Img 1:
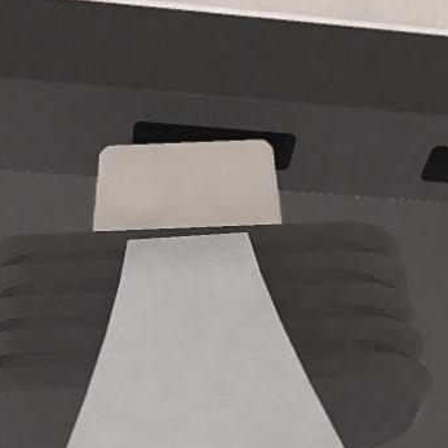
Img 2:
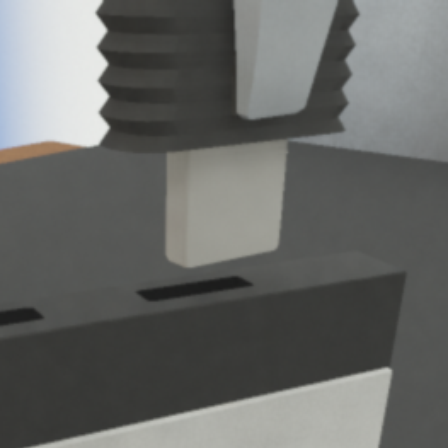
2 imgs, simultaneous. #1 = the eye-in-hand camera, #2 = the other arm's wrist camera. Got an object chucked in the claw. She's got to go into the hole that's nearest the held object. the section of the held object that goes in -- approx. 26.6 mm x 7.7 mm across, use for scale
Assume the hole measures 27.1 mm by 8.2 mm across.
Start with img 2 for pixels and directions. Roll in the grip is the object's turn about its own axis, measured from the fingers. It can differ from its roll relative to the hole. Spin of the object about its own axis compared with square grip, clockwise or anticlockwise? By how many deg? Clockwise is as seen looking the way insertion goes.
0.0 degrees

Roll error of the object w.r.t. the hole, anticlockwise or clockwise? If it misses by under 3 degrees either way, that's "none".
Anticlockwise

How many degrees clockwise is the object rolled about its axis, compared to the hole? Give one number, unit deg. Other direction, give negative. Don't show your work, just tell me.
-8.7

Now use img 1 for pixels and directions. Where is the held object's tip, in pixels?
(186, 160)

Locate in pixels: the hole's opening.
(213, 146)

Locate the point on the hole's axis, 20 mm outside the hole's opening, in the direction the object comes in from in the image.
(218, 232)

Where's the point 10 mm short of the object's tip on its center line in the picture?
(187, 205)

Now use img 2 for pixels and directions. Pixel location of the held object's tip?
(223, 254)

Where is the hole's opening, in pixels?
(195, 288)

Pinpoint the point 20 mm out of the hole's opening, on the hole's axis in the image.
(198, 194)

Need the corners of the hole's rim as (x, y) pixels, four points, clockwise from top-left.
(133, 291), (237, 275), (256, 285), (149, 302)

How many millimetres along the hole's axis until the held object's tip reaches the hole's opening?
7.8 mm

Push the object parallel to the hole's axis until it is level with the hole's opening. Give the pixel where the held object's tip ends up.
(221, 289)

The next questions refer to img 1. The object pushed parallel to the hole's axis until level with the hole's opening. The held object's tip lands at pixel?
(186, 129)
